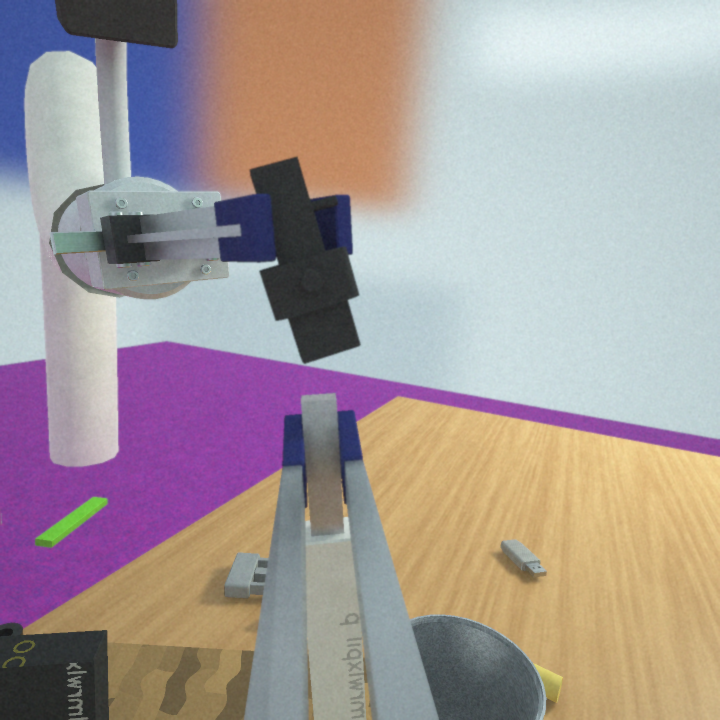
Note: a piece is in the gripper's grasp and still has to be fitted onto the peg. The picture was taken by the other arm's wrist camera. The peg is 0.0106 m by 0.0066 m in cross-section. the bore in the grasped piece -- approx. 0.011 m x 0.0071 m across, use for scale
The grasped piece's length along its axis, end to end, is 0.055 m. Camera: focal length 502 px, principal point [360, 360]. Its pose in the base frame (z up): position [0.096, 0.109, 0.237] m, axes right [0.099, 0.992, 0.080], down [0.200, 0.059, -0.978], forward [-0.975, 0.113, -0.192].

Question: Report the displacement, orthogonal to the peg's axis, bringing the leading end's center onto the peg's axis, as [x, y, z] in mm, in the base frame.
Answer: [2.3, -4.2, -0.6]
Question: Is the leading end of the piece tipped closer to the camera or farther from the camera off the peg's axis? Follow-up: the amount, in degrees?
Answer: farther, 1°
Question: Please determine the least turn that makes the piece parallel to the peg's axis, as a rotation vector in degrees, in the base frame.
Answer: [-13, -1, 0]
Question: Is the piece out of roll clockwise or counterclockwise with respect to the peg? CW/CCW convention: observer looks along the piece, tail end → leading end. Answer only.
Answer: counterclockwise
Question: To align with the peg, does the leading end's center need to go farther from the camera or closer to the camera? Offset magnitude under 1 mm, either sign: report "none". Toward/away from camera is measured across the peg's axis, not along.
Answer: closer
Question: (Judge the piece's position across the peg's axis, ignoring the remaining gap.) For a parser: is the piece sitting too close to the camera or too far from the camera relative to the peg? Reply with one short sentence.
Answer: It is too far from the camera.
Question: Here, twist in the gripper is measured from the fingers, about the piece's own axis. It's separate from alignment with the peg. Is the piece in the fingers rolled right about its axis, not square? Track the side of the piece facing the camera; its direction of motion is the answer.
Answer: no
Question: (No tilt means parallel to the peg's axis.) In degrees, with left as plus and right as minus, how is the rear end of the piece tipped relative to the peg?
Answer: +13°
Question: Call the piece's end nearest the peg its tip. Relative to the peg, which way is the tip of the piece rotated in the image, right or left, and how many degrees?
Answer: Right, 13 degrees
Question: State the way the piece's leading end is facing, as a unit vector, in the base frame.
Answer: [-0.04, 0.35, -0.94]
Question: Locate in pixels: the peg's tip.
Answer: [318, 397]
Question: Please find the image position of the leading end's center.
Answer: [329, 350]
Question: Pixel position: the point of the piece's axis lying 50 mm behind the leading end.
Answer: [278, 183]
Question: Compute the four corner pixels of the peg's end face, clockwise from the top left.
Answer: [301, 395], [335, 393], [336, 399], [301, 401]
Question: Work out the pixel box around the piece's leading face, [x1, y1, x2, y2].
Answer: [299, 338, 361, 364]
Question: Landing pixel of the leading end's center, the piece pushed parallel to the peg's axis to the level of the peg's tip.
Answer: [332, 394]
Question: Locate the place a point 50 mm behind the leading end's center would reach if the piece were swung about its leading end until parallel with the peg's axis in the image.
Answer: [318, 177]
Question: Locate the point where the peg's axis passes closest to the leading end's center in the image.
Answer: [315, 353]
